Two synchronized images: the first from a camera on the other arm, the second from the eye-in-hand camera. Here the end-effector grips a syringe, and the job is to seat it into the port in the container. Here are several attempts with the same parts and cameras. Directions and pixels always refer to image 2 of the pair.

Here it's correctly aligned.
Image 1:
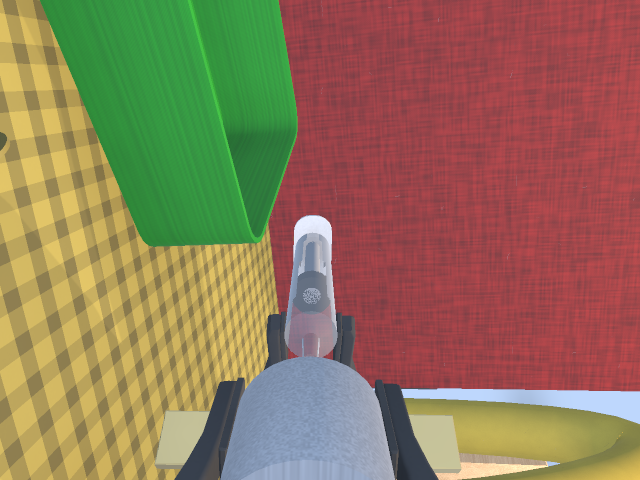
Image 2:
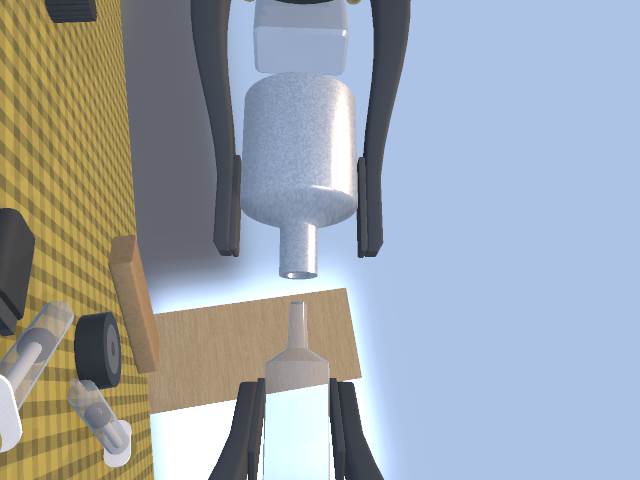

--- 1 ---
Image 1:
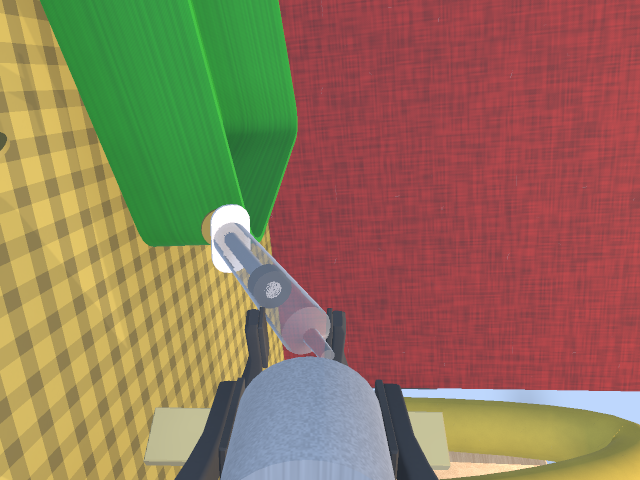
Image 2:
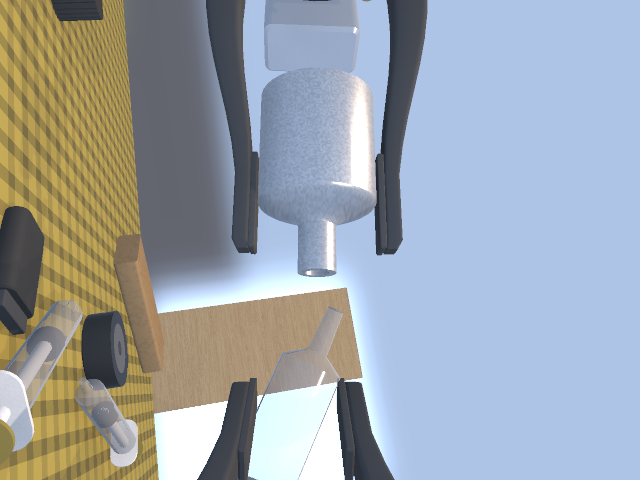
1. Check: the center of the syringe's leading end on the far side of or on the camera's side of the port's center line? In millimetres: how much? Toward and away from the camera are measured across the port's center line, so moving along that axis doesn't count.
far side, 0.4 mm
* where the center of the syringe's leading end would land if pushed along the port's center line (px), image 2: (335, 273)
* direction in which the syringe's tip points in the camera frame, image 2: [0.41, -0.89, 0.23]

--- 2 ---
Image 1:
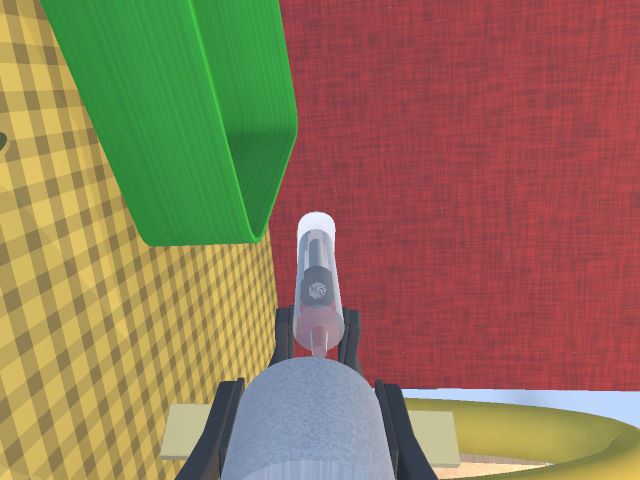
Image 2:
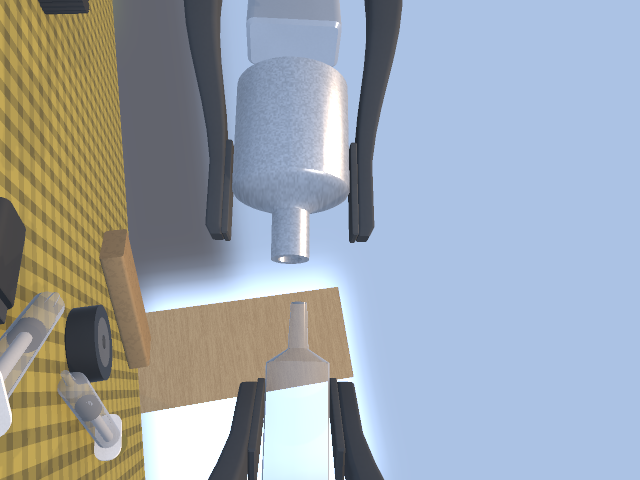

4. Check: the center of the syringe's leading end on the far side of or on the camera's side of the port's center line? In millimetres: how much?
far side, 0.2 mm
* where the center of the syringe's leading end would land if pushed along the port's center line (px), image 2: (299, 259)
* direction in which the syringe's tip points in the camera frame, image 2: [0.01, -0.96, 0.29]

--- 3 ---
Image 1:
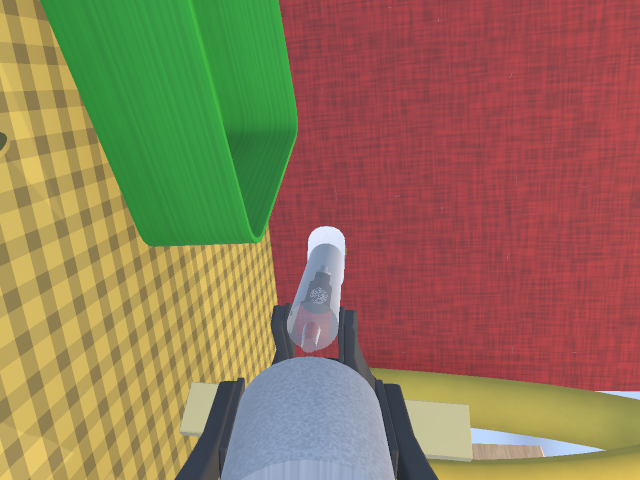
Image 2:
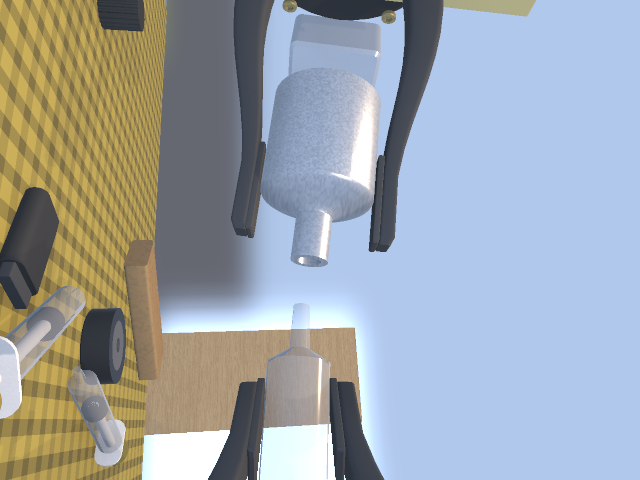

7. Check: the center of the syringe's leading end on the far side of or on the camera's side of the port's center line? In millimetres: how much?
far side, 2.0 mm
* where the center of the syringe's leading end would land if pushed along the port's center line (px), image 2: (306, 263)
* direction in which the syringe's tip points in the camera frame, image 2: [0.03, -0.90, 0.43]
